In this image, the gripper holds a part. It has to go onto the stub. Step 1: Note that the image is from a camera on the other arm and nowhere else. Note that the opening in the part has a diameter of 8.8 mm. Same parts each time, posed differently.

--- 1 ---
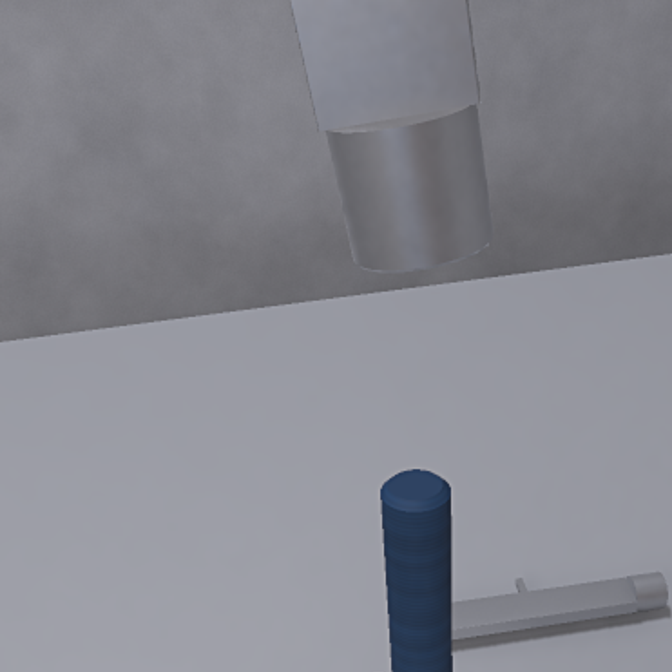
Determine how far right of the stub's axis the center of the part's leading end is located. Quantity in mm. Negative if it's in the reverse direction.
+2

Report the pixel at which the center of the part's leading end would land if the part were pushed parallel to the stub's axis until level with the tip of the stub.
[430, 506]

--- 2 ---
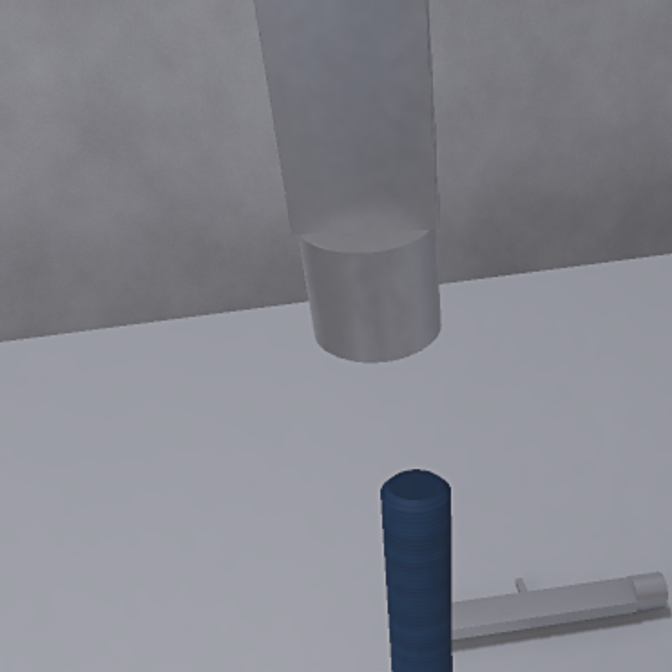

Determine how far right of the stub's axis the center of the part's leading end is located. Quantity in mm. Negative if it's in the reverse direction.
-3

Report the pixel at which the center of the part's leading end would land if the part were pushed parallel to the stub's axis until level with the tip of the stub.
[386, 478]

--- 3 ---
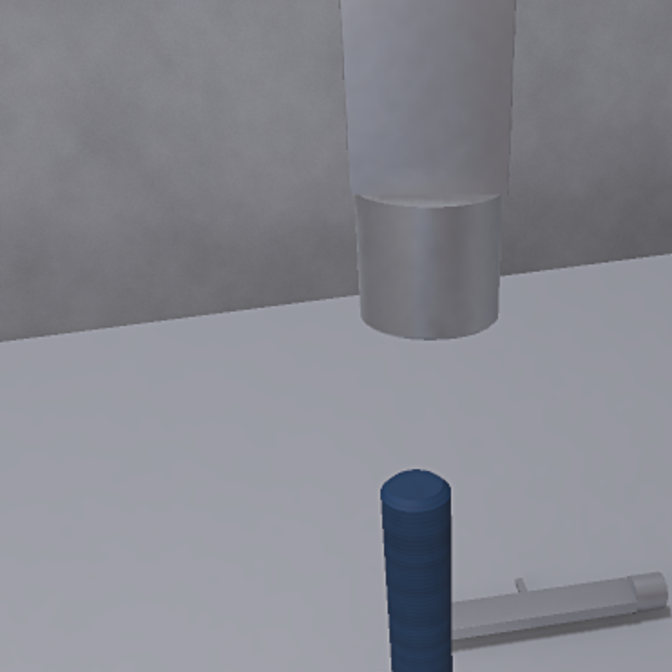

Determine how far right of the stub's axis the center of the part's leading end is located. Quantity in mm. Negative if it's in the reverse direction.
+2

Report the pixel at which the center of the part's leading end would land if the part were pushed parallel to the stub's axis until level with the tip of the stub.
[433, 512]
